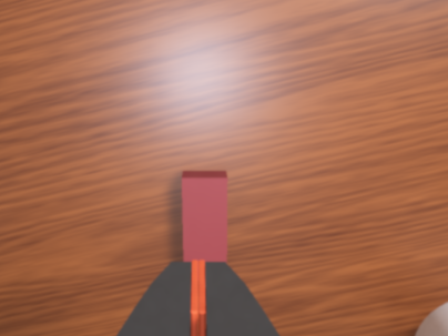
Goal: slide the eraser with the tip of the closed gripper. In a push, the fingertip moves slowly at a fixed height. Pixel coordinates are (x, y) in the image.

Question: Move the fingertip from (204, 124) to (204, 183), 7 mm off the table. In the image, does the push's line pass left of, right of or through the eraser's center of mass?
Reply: Through it

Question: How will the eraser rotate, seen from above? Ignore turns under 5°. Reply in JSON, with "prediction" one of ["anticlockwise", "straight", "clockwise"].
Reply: {"prediction": "straight"}
